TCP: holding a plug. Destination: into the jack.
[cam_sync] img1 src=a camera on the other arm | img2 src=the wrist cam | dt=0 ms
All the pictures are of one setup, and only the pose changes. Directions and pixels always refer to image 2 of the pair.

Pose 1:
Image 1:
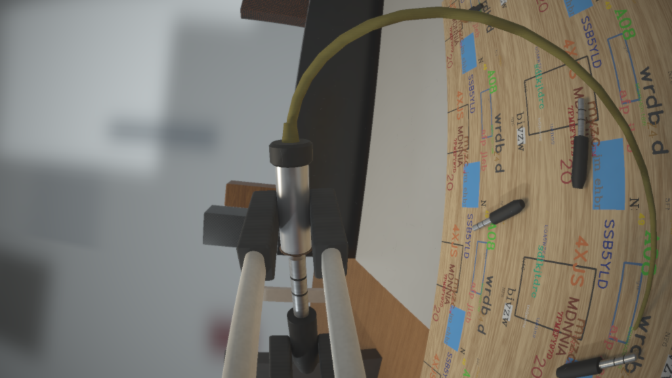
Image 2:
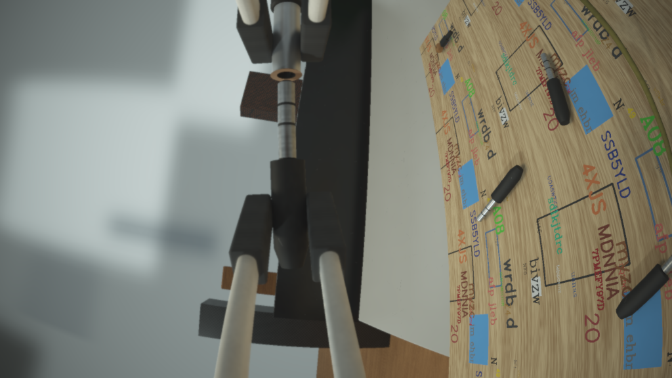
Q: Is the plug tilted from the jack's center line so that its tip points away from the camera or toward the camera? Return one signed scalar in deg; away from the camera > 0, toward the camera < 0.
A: 0
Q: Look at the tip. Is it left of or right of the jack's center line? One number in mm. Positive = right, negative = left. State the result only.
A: 0.0
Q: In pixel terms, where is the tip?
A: (286, 81)

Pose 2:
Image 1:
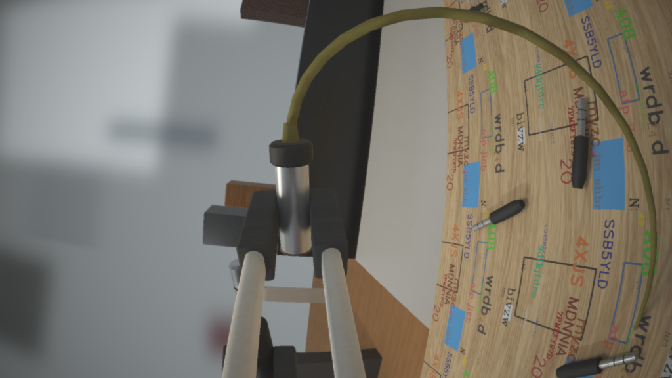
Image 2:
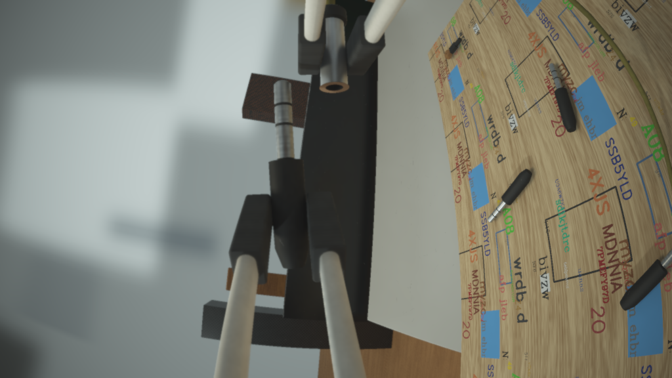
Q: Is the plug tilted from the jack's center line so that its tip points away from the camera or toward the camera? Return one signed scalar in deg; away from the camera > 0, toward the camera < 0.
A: 0
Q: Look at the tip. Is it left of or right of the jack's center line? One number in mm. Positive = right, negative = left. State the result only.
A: -20.1
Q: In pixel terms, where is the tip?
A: (282, 82)

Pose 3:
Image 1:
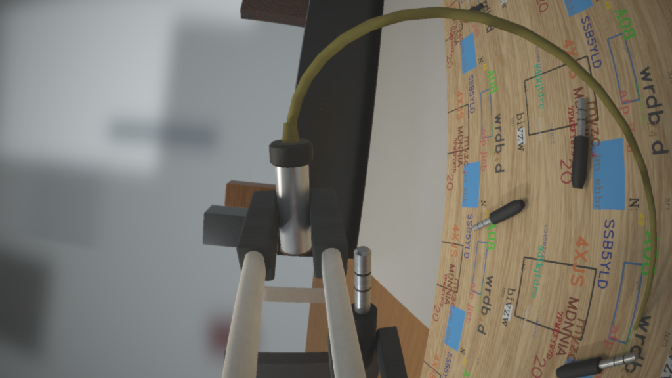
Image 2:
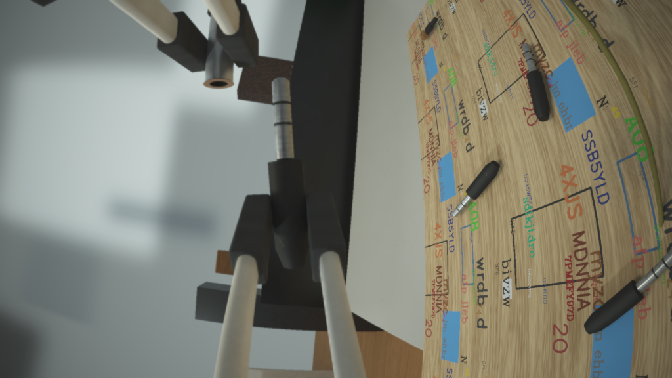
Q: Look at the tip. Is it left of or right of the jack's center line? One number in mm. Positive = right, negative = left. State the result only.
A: 23.0
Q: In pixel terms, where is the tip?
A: (280, 79)
